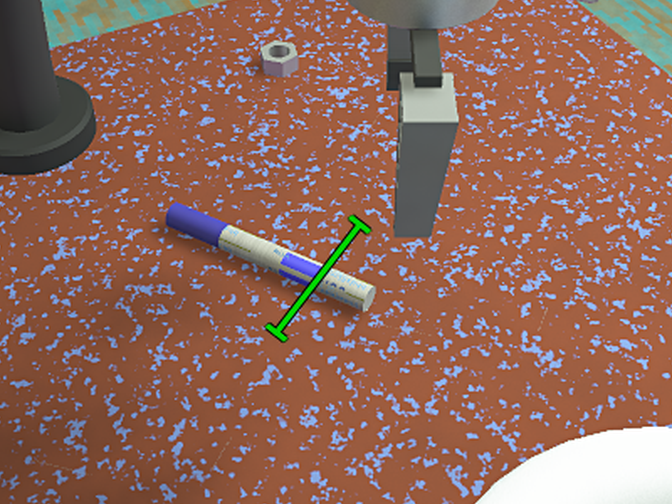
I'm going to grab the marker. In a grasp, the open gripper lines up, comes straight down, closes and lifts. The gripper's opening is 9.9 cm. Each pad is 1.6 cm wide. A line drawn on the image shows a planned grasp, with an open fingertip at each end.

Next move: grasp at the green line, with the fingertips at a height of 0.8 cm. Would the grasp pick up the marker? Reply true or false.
true
